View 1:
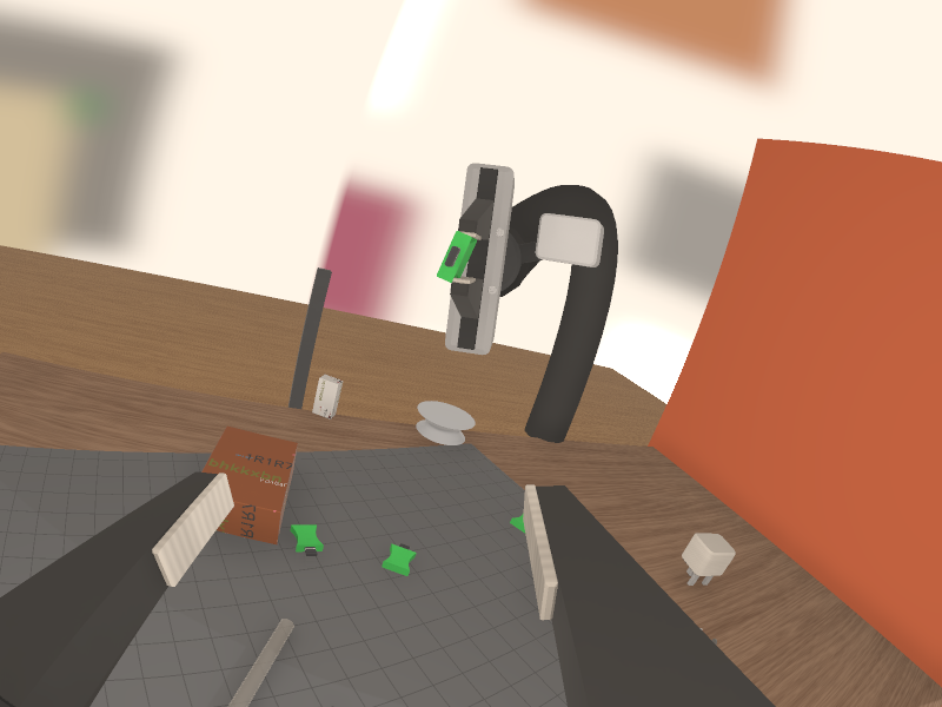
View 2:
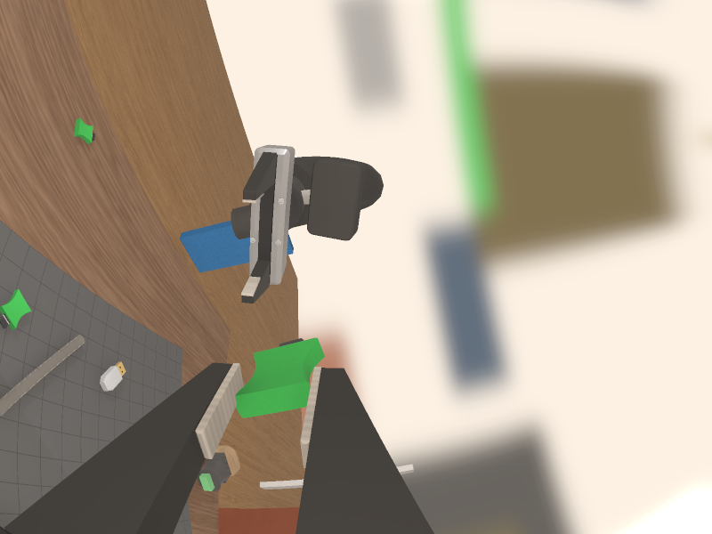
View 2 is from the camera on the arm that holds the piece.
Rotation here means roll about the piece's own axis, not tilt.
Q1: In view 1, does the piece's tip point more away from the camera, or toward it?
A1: toward

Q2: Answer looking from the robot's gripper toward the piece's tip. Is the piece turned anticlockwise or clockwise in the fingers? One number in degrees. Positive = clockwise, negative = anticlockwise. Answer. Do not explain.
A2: -17

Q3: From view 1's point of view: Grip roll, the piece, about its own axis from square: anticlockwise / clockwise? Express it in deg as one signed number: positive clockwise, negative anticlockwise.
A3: +17

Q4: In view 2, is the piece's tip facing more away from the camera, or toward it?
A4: away
